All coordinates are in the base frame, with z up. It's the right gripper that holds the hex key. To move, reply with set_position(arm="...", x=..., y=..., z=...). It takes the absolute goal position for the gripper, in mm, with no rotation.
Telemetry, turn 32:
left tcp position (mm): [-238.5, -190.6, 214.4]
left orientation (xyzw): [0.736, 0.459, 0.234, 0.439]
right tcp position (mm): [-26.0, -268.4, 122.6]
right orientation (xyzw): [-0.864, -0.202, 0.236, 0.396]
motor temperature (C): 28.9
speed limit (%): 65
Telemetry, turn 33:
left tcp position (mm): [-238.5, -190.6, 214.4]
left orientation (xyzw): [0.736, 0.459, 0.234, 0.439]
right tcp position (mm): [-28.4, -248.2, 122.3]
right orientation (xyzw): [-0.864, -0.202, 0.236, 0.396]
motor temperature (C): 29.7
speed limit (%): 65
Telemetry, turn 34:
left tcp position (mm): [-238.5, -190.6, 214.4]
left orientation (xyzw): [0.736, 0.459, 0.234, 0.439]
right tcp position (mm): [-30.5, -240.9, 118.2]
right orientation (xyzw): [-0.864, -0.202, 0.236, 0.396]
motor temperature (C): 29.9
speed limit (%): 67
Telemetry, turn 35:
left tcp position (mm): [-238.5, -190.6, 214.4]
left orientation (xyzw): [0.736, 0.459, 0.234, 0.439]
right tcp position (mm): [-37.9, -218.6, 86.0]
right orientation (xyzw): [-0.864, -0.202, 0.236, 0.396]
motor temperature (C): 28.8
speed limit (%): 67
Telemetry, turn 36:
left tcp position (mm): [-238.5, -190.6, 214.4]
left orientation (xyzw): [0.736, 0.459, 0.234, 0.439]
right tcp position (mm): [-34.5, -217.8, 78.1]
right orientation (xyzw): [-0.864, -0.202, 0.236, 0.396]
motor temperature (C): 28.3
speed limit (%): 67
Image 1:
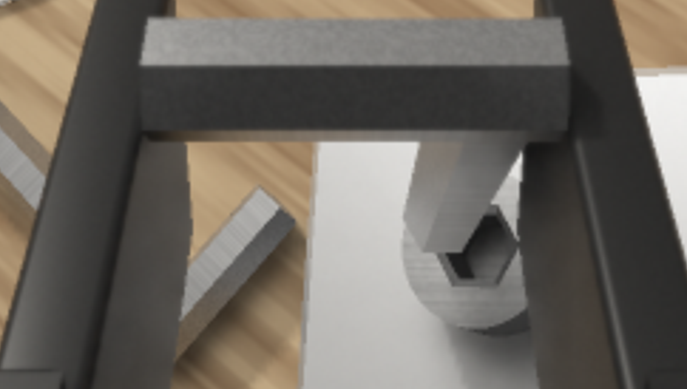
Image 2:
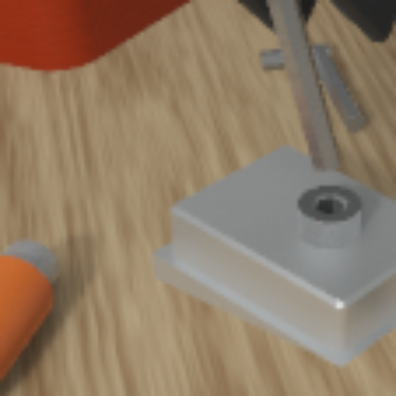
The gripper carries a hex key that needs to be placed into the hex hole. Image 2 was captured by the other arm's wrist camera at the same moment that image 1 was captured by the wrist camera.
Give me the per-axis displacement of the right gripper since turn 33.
[-6.1, 30.4, -44.2]
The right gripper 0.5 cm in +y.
set_position(arm="right", x=-34.5, y=-212.8, z=78.1)
